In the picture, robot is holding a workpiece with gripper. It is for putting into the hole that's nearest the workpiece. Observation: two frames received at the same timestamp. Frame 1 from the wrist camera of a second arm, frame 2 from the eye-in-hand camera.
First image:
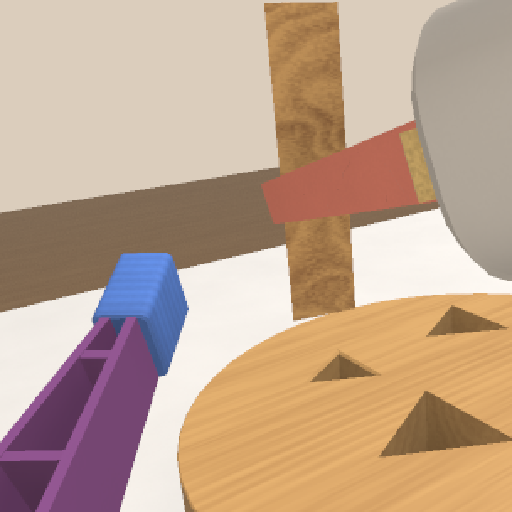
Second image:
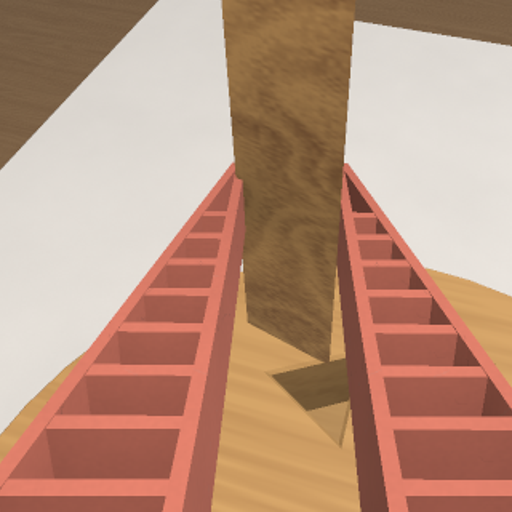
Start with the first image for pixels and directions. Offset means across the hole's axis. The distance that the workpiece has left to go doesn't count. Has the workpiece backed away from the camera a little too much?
No

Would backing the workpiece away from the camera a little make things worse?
No

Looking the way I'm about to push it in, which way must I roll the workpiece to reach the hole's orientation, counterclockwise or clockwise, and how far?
Clockwise, 16°.

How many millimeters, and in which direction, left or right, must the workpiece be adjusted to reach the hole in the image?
6.7 mm, right
